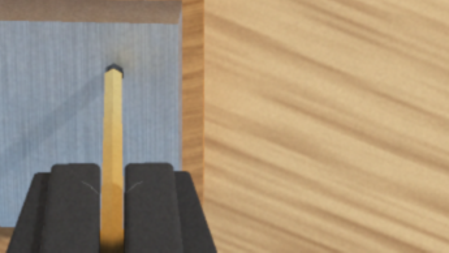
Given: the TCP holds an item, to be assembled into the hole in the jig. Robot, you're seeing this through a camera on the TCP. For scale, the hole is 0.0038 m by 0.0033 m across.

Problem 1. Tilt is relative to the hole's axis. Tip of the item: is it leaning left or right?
Left.
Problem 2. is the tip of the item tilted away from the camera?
no
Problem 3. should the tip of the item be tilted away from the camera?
yes
